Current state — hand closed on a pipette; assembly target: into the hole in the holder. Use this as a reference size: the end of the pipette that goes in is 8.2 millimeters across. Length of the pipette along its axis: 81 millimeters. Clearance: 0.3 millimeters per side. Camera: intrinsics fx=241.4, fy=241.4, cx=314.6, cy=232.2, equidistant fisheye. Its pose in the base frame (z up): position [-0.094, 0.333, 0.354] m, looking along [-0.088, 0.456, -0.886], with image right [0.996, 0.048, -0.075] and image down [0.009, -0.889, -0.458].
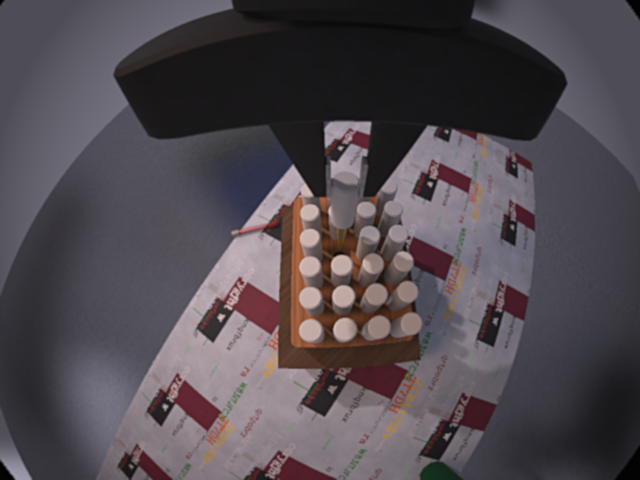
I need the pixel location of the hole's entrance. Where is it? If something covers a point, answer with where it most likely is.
(339, 256)
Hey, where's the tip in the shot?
(339, 249)
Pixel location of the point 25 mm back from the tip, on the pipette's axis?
(341, 234)
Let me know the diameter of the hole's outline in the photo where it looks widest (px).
11
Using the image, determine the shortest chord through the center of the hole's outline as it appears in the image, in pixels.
10
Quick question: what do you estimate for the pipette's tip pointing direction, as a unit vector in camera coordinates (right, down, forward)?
[0.06, 0.48, 0.88]
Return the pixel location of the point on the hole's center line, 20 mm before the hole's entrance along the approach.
(339, 246)
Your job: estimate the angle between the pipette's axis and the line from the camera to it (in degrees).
24
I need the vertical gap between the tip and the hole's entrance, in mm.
11
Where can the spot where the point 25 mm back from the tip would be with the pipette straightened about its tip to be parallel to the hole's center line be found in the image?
(340, 235)
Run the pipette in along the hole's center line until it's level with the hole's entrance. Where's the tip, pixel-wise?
(339, 255)
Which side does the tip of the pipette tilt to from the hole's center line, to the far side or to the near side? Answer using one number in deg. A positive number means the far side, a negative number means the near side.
-1
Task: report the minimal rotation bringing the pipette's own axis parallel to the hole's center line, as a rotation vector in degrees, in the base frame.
[1, -1, 0]
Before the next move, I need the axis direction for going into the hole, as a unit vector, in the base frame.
[0.00, 0.00, -1.00]
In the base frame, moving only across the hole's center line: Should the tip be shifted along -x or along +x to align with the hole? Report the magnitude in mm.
0 mm
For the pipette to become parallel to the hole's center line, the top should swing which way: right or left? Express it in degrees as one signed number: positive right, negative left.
-1
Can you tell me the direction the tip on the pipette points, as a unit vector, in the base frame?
[-0.02, -0.02, -1.00]
